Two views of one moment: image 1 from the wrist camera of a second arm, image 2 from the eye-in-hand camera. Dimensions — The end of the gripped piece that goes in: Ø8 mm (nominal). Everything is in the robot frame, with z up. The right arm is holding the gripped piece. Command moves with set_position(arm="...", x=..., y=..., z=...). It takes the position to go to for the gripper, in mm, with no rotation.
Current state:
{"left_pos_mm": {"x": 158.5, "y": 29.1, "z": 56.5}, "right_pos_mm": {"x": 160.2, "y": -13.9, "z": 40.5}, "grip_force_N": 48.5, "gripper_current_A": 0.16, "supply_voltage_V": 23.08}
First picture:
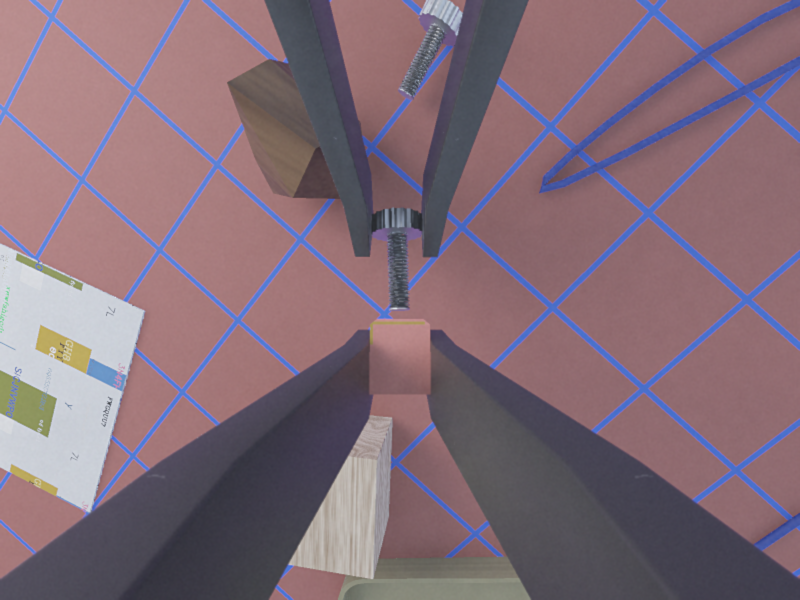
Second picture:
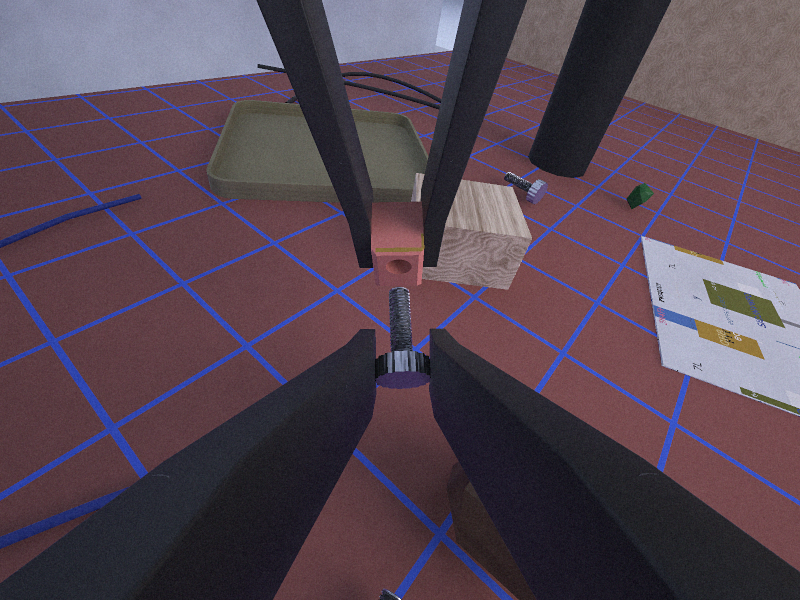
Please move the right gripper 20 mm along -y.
set_position(arm="right", x=160.2, y=-33.9, z=40.5)
